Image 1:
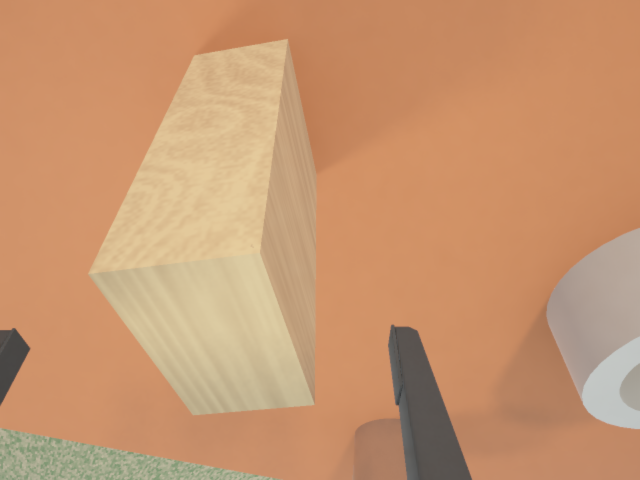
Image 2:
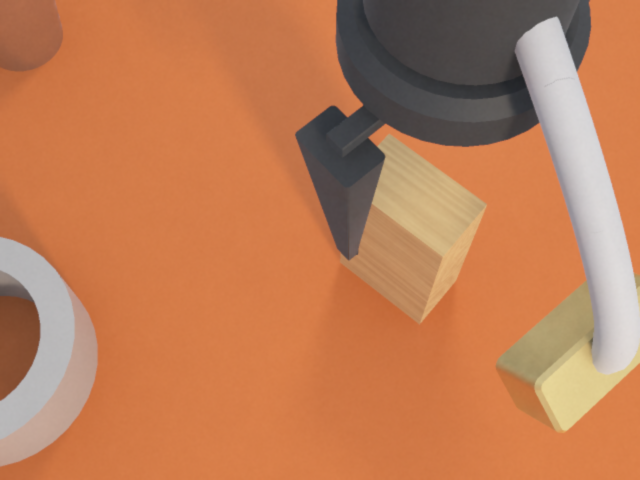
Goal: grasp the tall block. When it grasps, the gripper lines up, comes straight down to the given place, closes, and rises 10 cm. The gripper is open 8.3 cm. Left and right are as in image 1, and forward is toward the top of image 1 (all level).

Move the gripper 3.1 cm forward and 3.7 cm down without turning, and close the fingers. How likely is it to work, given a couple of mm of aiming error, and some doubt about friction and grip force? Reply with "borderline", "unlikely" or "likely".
borderline
